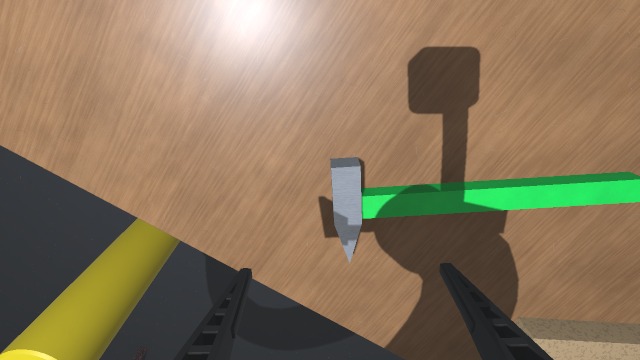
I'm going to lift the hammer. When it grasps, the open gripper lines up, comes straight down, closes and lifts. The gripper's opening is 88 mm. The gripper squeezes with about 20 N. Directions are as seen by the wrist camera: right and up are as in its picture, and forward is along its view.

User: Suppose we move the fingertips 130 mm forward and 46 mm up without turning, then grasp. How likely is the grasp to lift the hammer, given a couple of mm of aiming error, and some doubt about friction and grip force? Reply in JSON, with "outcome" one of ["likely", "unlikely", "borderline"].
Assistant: {"outcome": "borderline"}
